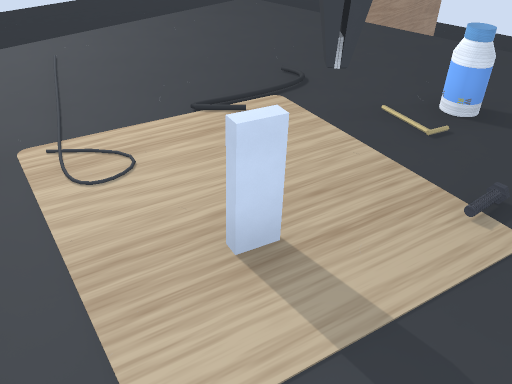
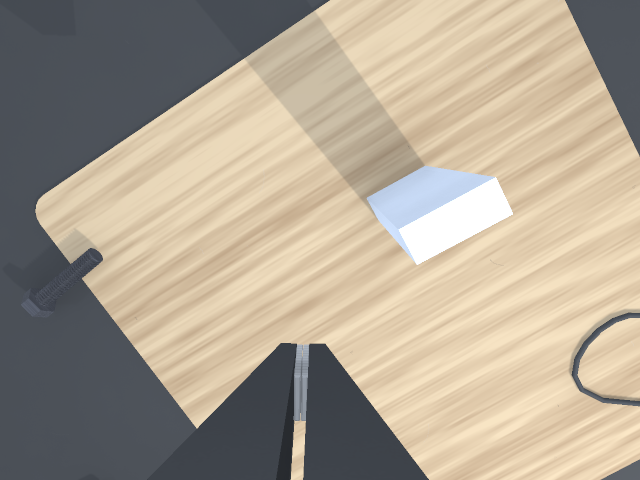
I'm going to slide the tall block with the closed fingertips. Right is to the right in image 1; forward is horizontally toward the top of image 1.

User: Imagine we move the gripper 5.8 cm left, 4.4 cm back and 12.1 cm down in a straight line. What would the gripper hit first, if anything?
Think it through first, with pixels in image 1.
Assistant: Path of the gripper's tip: (335, 65) to (244, 245)
Height above the table: 11.7 cm to -0.3 cm
After 6.0 cm, a finger hits the tall block at (280, 106).
Answer: The tall block
